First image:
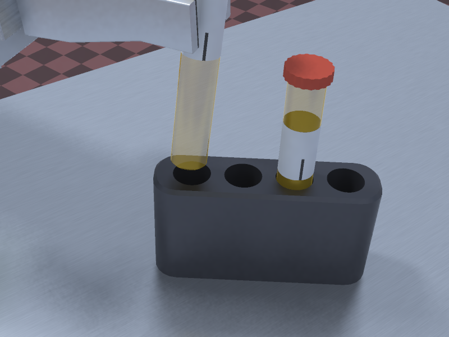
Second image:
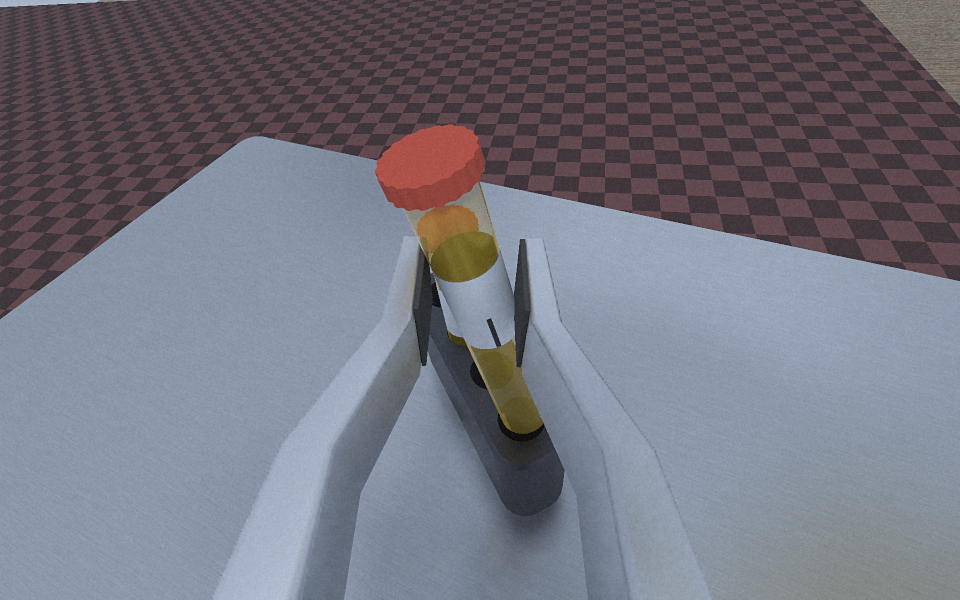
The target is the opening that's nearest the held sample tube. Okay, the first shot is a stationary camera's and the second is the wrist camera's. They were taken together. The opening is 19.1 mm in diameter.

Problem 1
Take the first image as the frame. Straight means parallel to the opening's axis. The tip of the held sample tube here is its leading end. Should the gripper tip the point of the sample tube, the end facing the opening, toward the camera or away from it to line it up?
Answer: Away from it
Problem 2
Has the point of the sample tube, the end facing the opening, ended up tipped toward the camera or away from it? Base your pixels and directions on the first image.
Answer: Toward the camera
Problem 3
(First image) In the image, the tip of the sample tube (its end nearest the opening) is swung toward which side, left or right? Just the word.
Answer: left
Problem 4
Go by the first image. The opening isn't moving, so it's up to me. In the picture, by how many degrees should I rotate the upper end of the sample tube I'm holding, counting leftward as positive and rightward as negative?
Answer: 5°
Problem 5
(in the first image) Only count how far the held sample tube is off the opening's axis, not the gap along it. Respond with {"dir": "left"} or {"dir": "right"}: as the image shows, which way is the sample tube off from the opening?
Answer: {"dir": "left"}
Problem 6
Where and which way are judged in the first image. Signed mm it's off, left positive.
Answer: 2 mm
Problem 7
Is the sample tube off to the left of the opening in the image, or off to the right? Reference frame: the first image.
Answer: It's off to the left.
